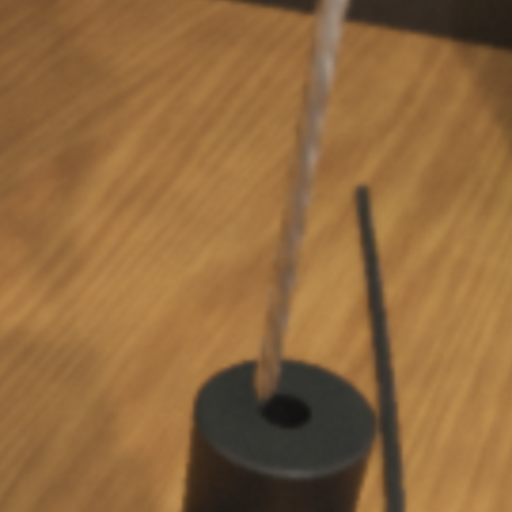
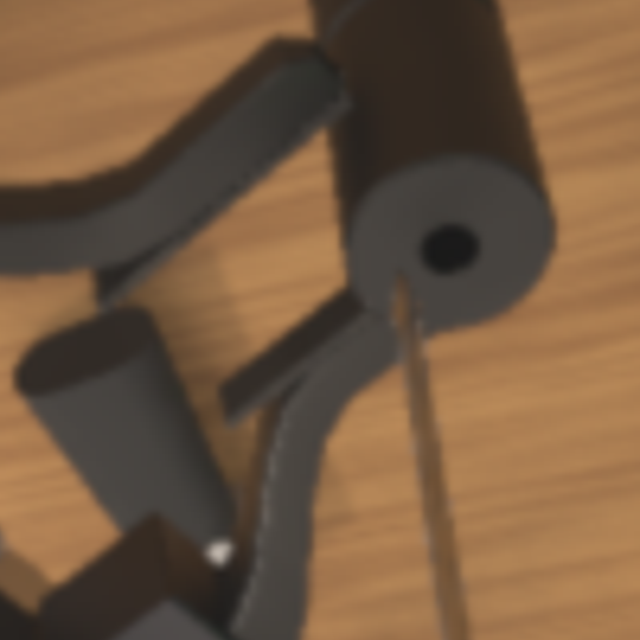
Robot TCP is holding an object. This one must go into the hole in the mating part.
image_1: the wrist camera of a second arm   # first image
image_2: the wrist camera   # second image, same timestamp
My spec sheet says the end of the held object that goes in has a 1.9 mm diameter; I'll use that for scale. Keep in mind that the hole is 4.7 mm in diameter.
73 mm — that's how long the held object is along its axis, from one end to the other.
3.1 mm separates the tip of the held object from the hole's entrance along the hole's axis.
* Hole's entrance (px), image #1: (285, 411)
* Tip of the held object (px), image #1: (262, 406)
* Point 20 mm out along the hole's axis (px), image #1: (321, 218)
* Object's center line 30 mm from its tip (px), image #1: (318, 79)
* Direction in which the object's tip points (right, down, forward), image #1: [0.00, 0.72, 0.69]
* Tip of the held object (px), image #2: (400, 271)
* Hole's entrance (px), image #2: (449, 249)
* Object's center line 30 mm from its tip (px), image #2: (441, 542)
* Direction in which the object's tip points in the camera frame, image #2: [0.02, -0.74, 0.67]
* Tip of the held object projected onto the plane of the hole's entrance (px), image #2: (396, 248)
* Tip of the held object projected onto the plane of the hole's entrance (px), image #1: (257, 433)
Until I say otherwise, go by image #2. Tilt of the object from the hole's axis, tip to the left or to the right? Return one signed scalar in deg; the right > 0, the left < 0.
0.4
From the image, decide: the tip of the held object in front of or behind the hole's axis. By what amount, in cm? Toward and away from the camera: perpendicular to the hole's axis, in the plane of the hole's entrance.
In front, 0.12 cm
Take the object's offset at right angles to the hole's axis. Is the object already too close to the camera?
Yes
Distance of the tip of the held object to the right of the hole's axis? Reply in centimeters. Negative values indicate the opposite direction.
-0.40
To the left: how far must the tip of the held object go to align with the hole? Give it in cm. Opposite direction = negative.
-0.40
